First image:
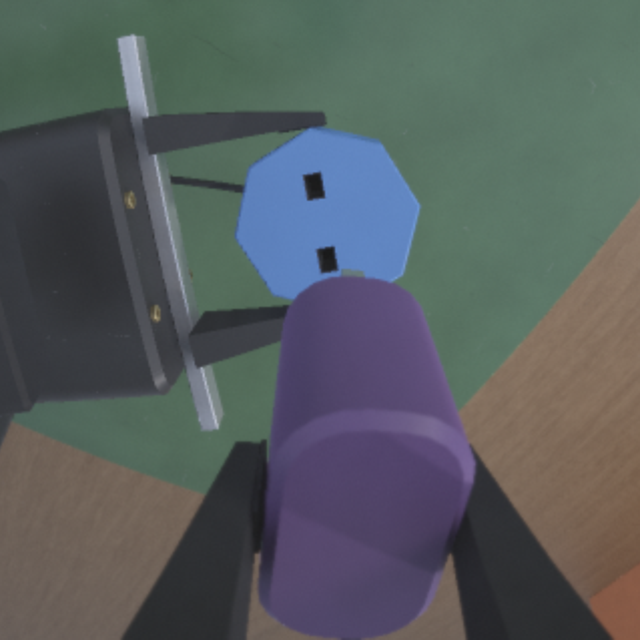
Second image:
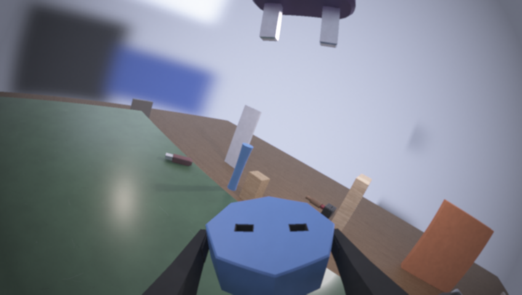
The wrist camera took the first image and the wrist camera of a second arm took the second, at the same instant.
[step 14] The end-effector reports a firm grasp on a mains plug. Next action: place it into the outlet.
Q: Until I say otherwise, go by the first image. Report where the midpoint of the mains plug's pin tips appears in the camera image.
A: [341, 337]
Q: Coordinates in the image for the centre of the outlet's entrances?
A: [320, 223]
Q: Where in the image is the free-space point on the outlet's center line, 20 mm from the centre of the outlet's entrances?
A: [318, 238]
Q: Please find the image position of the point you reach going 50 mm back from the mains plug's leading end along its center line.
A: [358, 526]
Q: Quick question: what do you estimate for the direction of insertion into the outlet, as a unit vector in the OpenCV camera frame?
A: [0.01, -0.10, 0.99]
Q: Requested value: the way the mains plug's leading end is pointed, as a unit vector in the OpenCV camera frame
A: [-0.03, -0.22, 0.97]
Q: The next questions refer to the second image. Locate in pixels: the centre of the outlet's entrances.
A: [271, 228]
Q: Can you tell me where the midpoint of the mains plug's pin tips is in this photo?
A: [297, 41]
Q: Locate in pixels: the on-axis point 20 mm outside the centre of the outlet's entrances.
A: [273, 183]
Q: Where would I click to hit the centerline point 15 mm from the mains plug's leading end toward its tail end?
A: [302, 7]
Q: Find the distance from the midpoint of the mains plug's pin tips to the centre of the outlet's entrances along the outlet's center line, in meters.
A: 0.0714 m
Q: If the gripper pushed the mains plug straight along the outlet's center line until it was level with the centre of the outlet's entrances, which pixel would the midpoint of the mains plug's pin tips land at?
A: [290, 220]
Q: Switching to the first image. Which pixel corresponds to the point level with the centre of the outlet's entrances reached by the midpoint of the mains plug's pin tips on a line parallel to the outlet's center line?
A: [342, 248]
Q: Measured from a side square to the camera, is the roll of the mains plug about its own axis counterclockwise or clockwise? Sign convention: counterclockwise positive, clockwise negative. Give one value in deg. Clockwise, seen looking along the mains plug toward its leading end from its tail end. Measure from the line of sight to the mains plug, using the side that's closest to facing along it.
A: -12
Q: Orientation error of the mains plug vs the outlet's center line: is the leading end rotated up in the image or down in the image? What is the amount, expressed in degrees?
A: Up, 7°
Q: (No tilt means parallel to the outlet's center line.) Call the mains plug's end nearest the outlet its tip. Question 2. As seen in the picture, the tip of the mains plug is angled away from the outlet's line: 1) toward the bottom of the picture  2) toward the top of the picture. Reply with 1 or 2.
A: 2
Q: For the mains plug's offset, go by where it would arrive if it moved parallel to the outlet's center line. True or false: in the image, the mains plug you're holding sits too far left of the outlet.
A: False
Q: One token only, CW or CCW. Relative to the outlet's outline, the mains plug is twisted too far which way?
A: CW
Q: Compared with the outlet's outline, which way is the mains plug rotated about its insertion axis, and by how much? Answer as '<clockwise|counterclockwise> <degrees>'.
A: clockwise 17
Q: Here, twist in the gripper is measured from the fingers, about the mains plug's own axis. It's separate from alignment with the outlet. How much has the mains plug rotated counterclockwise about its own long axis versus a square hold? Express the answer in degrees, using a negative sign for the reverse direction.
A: -6
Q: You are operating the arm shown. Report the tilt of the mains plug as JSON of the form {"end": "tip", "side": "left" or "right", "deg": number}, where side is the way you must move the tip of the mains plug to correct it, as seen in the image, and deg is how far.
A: {"end": "tip", "side": "right", "deg": 3}
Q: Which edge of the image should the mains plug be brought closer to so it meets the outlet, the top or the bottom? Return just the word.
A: top
